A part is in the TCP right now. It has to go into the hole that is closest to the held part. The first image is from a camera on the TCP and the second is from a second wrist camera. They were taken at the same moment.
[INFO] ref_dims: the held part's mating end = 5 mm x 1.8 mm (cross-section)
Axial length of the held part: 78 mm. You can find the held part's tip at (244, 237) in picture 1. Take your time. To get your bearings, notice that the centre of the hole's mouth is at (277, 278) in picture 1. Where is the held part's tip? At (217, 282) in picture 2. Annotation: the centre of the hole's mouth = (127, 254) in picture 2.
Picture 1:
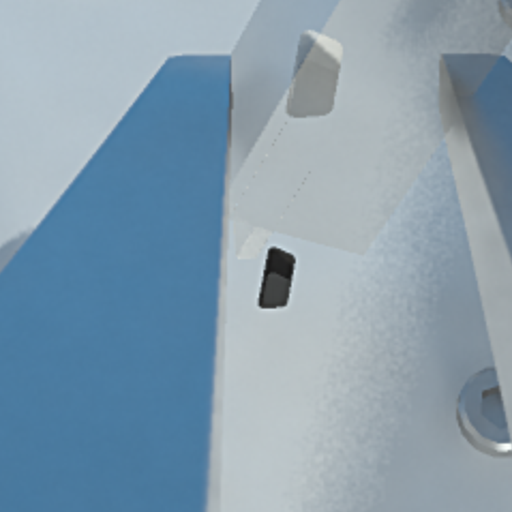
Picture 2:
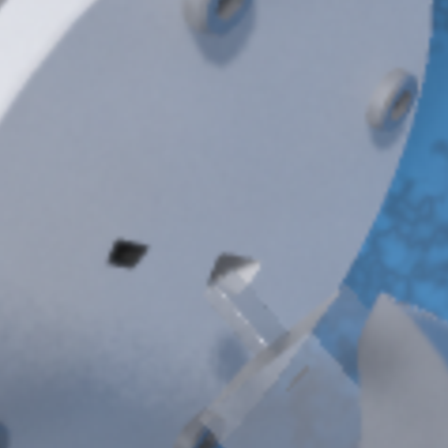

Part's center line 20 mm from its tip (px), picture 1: (358, 51)
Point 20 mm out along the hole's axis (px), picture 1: (283, 160)
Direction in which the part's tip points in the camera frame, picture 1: [-0.41, 0.76, 0.51]
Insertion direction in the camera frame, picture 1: [0.00, 0.60, 0.80]
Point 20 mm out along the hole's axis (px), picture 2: (311, 380)
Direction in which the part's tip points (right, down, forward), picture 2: [-0.65, -0.76, -0.06]
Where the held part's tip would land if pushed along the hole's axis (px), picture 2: (133, 226)
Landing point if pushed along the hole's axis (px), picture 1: (243, 287)
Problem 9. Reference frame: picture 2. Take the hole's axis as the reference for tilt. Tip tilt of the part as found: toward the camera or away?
As found, the tip is tilted 26.2° toward the camera.
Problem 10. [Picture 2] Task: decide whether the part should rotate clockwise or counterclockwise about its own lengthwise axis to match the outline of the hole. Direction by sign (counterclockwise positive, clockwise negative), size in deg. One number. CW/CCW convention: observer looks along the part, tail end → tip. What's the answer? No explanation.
-10.4
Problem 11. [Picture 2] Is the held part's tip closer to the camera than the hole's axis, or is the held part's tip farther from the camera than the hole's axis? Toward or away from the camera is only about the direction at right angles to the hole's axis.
Closer
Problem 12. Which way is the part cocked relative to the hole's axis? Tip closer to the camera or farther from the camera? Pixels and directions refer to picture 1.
Closer
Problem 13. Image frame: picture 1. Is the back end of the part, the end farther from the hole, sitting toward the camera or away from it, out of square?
Away from it
